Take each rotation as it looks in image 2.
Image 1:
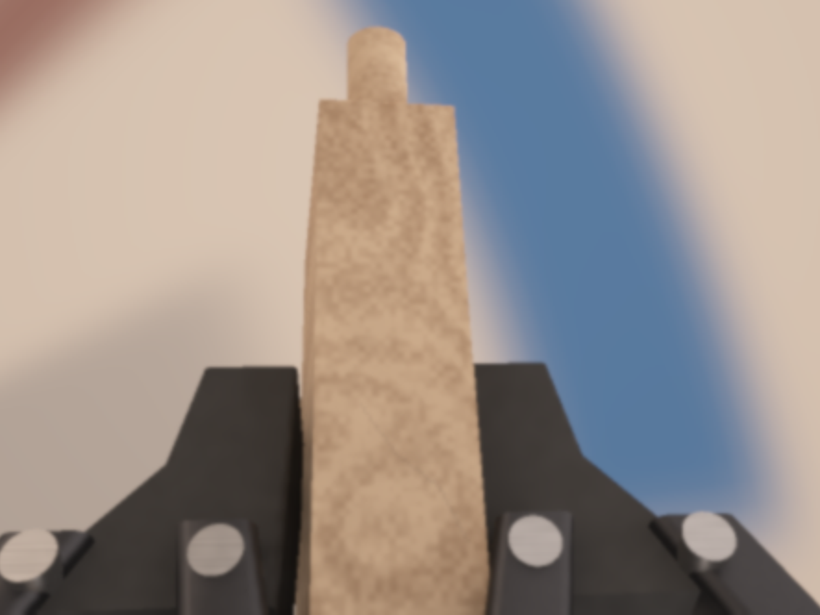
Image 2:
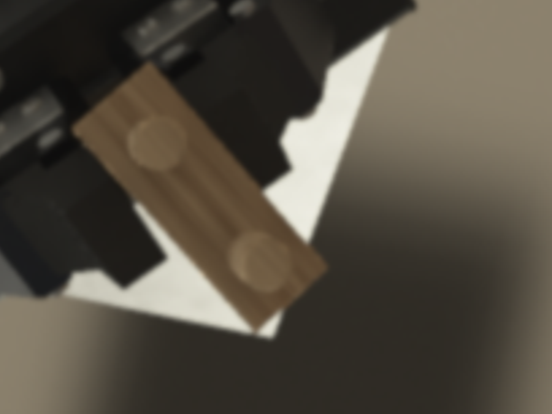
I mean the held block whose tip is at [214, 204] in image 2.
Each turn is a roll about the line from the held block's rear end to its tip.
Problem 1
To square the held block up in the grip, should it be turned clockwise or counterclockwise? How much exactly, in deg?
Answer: clockwise, 6 degrees
